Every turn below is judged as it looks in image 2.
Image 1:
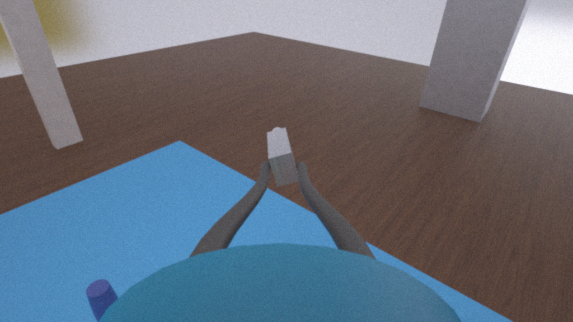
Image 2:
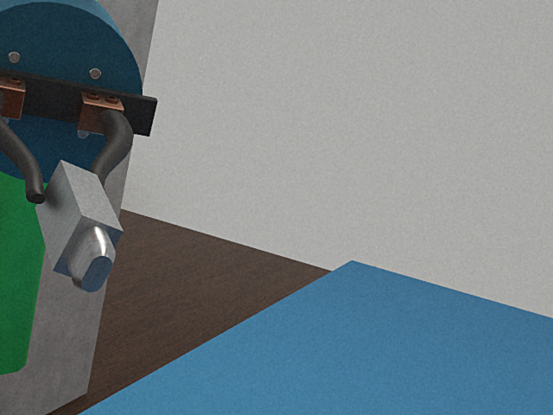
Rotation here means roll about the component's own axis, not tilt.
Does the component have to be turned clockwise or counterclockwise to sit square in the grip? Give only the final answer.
Counterclockwise

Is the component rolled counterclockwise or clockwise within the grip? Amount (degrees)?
Clockwise, 16°
